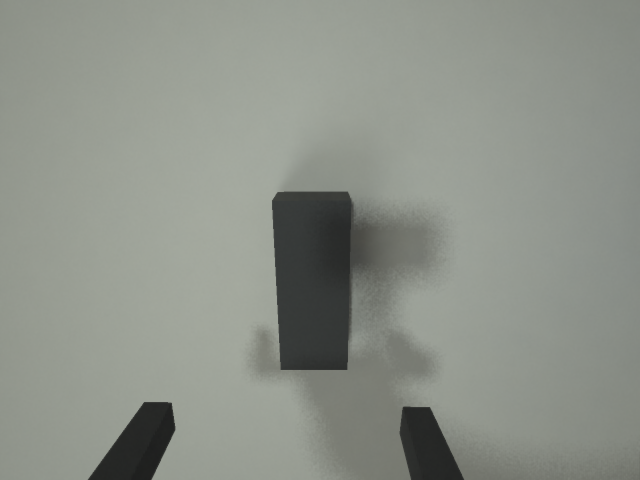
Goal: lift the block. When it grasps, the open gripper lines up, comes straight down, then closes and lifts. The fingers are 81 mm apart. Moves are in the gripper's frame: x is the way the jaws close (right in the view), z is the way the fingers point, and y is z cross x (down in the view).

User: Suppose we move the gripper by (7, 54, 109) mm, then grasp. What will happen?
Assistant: It's held firmly, and lifts cleanly.
